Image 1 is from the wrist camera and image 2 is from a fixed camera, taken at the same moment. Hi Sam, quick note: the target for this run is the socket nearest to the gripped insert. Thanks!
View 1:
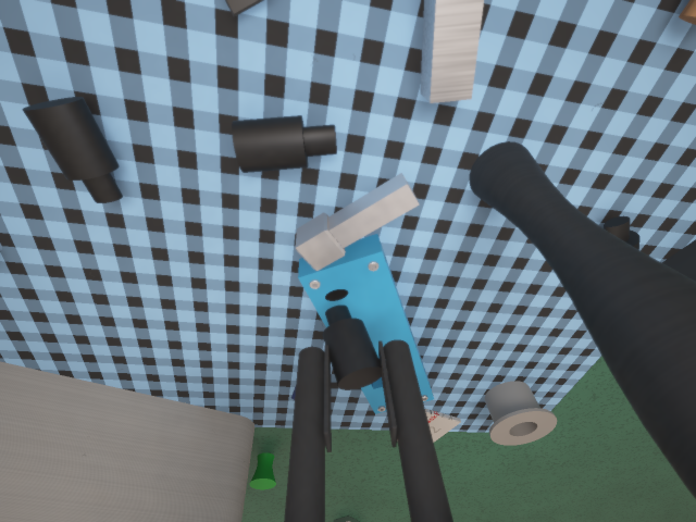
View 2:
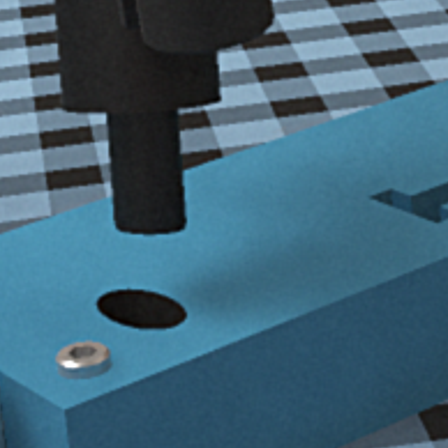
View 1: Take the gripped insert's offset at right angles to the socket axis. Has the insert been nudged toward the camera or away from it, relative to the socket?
Away from it
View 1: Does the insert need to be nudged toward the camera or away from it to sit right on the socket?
Toward it
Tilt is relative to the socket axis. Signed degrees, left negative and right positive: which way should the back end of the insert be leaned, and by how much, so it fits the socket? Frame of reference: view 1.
-13°
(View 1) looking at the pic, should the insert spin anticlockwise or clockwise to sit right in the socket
anticlockwise
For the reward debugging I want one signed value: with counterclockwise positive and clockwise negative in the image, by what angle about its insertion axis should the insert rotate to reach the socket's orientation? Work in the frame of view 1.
15°
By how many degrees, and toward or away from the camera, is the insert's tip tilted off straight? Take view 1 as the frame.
6 degrees, toward the camera.
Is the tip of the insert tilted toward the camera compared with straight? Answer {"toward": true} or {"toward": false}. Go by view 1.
{"toward": true}
